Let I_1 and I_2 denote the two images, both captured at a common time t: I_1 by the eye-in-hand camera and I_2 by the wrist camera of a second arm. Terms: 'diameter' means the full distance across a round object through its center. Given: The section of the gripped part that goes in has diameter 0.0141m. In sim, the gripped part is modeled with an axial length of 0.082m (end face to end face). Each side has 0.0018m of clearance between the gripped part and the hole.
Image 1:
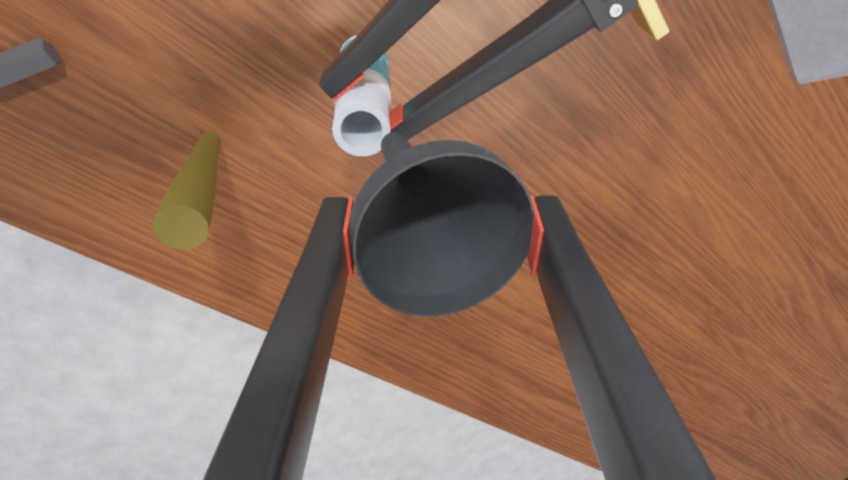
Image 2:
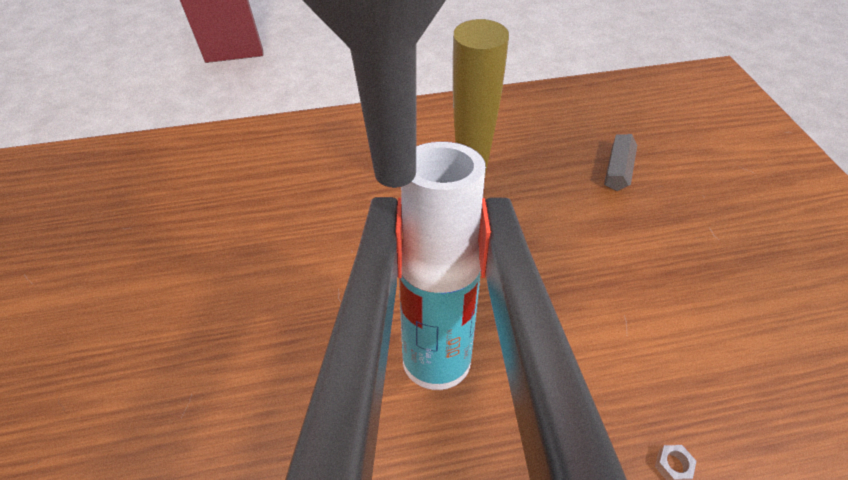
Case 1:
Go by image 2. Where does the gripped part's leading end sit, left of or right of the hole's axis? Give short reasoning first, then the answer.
Tip at (395, 172), hole at (442, 164)
Gap along the axis ≈ 1.7 mm
Pushed straight in, it lands at (395, 177)
Its miss has a component of 47.2 px left
Scale that way ≈ 3.61 px/mm
Offset = 47.2 / 3.61 = 13.1 mm
Final answer: left
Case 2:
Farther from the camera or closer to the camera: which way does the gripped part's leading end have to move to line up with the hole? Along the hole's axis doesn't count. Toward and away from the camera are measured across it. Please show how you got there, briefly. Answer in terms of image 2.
Image 2: tip at (395, 172), hole at (442, 164)
Image 1: tip at (393, 144), hole at (361, 130)
Let g be the gap along the axis, d the offset away from image 2's camera, and s the offset to the right in image 2
s ≈ -13.1 mm
In image 2 it looks -2.5 mm out along the axis: 0.83 g + 0.56 d + 0.03 s = -2.5
In image 1 it looks 13.7 mm across the axis (right is positive): -0.71 d - 0.71 s = 13.7
Solving: g = 1.6 mm, d = -6.2 mm
Final answer: farther
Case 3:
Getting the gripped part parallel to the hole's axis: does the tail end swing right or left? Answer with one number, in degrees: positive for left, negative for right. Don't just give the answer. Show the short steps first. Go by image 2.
Tip at (395, 172)
30 mm back along its center line: (386, 77)
If it were straight, that would be at (390, 64)
The difference has a component of 3.5 px left
At about 4.42 px/mm, that's 3.5 / 4.42 = 0.8 mm
Its tail end leans asin(0.8 / 30) = 2° that way, so its tip points right
Final answer: -2
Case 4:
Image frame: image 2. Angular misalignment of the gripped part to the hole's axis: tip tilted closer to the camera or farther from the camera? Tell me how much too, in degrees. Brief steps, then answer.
If it were straight, the gripped part would be seen about 55° from end-on
It's seen about 45° from end-on
Its tail end leans 55 - 45 = 10° closer to the camera, so its tip points farther from the camera
Final answer: 10° farther
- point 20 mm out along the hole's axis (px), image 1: (360, 152)
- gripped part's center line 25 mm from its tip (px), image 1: (406, 167)
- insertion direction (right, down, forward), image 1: [-0.09, -0.59, 0.80]
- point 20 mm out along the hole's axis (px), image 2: (444, 98)
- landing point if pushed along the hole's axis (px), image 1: (393, 142)
